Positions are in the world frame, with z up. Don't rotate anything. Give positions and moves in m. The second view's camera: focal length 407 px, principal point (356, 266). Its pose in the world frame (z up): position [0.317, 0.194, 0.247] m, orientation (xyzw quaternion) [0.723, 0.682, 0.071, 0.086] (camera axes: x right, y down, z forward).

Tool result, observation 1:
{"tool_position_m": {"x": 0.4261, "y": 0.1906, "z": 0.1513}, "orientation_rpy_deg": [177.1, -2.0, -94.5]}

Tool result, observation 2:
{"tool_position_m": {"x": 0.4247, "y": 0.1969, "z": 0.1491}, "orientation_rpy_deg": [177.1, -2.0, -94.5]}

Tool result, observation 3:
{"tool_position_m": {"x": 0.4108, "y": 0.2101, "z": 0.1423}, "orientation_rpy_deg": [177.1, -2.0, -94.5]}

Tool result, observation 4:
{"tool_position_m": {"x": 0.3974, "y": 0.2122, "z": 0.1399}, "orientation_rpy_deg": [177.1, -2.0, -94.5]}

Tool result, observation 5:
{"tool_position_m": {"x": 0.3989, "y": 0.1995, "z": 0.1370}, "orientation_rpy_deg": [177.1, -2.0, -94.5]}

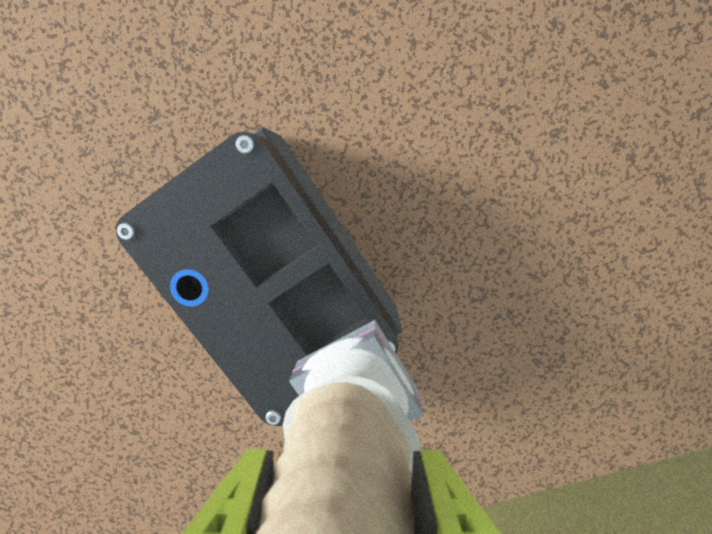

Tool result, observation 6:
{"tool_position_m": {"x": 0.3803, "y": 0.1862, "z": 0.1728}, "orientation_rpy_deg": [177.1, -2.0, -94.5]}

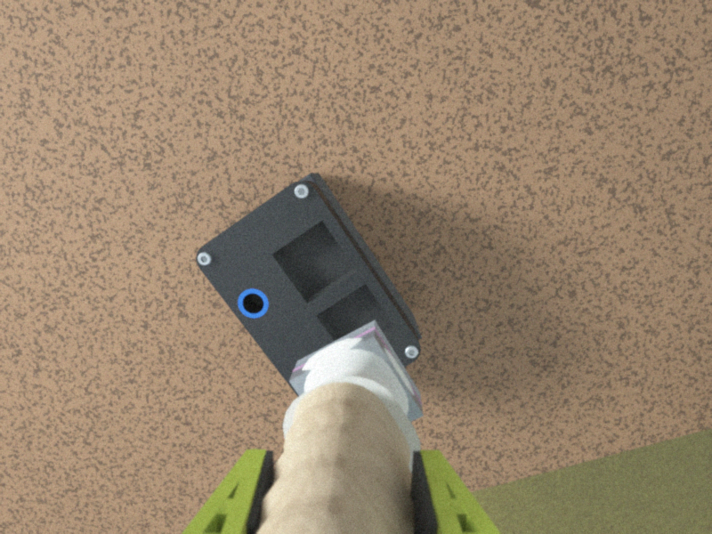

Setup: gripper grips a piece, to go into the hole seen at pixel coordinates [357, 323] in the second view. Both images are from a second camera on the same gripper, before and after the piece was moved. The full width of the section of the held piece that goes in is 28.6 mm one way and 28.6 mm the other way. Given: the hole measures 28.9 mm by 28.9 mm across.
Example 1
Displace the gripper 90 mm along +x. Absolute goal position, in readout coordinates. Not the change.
{"x": 0.4703, "y": 0.1862, "z": 0.1728}
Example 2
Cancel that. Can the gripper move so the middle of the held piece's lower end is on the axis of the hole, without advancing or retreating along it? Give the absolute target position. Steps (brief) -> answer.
Now at {"x": 0.3803, "y": 0.1862, "z": 0.1728}
Move by {"x": 0.0075, "y": -0.0018, "z": 0.0000}
x: 0.3803 + 0.0075 = 0.3878
y: 0.1862 - 0.0018 = 0.1844
z: 0.1728 + 0.0000 = 0.1728
Answer: {"x": 0.3878, "y": 0.1844, "z": 0.1728}
